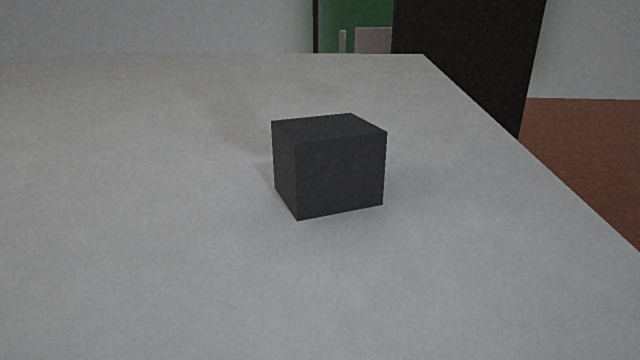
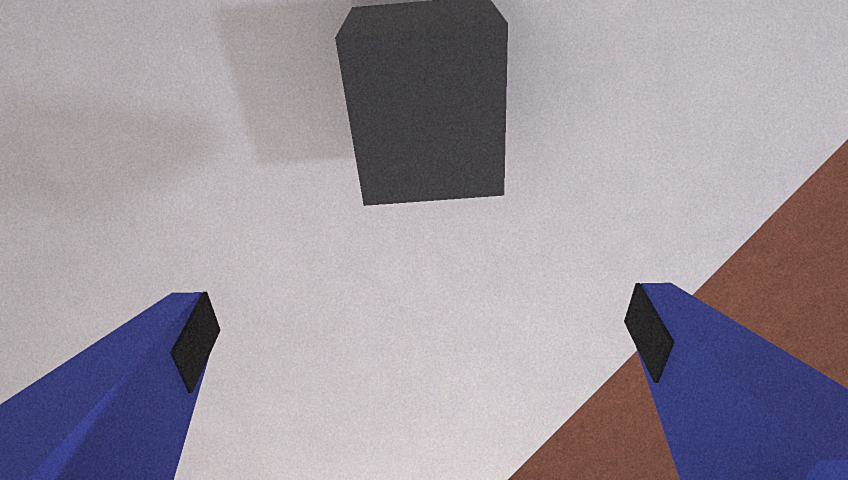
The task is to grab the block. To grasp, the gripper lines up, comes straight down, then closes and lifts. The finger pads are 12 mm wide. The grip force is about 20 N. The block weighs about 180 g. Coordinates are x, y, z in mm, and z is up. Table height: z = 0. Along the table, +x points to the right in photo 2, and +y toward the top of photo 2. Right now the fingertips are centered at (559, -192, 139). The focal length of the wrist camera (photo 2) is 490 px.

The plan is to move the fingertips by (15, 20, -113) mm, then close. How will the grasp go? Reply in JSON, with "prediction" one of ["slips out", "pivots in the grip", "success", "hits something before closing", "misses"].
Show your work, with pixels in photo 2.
Open fingertips: (333, 79) and (577, 75)
Their height above the table: 26 mm
Way in: clear.
The fingers overlap it by 28 mm from their tips.
Width at the pads: 56 mm
Once gripped, the pads press on it head-on.
Weight: about 180 g
Center of mass: (426, 99), 8 mm horizontally from the middle of where it's gripped
The pads can hold that.
Answer: {"prediction": "success"}

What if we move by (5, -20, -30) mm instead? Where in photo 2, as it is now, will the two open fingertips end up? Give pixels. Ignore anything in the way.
(279, 291) and (595, 285)

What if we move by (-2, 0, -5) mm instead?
(213, 296) and (613, 288)

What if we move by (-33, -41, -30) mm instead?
(174, 341) and (468, 335)

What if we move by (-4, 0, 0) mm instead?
(196, 311) and (611, 302)

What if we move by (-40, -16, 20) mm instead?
(21, 429) and (465, 419)
